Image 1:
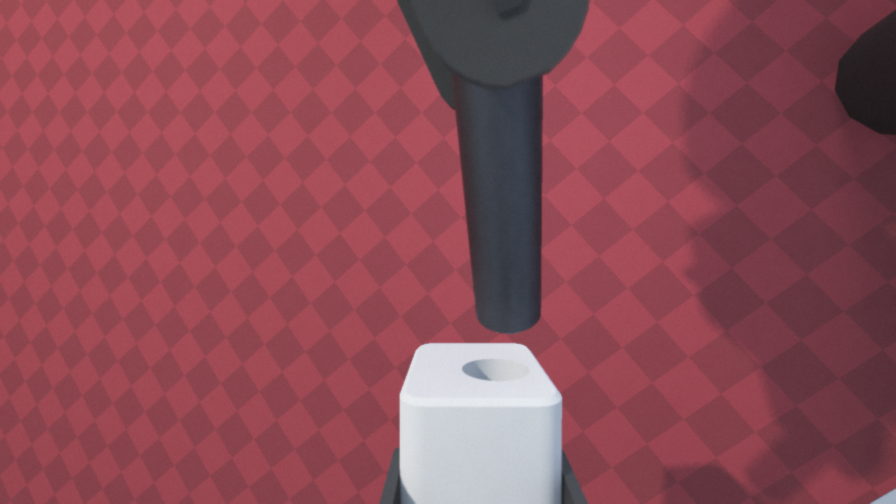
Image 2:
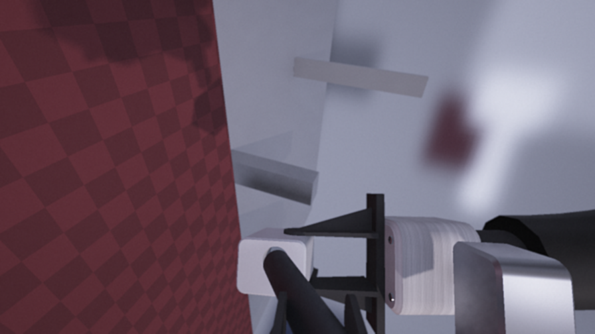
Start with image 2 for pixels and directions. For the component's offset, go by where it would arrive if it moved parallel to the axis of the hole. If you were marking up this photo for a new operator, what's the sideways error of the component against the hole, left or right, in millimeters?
Right, 3.8 mm
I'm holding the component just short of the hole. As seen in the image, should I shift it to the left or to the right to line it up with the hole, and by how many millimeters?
To the left, 3.8 mm
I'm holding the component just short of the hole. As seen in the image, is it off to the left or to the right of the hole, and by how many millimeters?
To the right, 3.8 mm
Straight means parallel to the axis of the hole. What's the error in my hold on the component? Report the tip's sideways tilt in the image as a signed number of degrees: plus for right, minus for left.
-28°
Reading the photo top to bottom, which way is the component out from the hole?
Toward the top
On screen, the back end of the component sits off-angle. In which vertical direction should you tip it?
Up
